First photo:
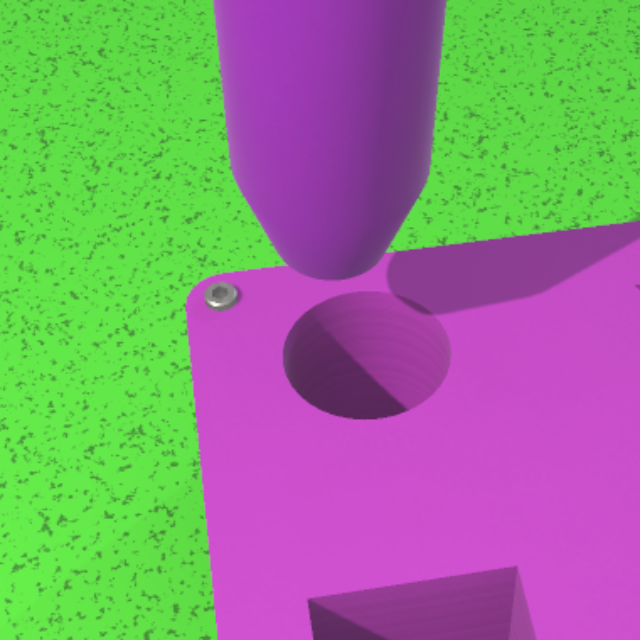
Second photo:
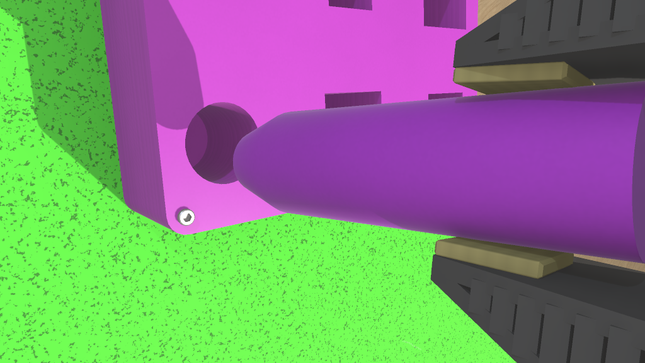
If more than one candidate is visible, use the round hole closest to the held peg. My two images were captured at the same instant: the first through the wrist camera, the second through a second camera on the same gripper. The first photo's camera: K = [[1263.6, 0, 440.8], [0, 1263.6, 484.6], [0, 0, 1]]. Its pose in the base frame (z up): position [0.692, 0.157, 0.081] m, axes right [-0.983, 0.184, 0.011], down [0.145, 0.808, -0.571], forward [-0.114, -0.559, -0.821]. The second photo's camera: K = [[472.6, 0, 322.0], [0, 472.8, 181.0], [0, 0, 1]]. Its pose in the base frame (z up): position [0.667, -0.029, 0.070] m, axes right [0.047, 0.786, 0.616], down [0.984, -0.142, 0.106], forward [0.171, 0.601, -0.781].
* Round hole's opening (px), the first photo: (367, 352)
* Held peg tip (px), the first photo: (331, 232)
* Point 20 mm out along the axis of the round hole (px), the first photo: (361, 255)
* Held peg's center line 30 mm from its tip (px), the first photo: (330, 61)
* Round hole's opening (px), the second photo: (224, 143)
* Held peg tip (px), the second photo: (257, 161)
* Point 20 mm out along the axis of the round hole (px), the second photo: (258, 146)
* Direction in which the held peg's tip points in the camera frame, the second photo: [-0.71, -0.05, 0.70]
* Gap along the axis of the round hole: 22.8 mm
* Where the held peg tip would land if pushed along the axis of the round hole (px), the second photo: (219, 156)
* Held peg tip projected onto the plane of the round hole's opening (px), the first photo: (340, 345)
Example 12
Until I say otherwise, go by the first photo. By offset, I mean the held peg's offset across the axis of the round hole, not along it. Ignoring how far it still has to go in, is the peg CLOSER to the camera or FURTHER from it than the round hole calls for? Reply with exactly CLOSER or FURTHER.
FURTHER
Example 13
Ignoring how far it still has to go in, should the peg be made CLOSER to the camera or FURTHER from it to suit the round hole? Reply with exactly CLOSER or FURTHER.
CLOSER
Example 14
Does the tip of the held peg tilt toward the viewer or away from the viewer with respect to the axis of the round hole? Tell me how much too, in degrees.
Away, 7°
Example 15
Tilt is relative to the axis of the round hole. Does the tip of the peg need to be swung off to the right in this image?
Yes.
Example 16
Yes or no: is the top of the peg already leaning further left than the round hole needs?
no
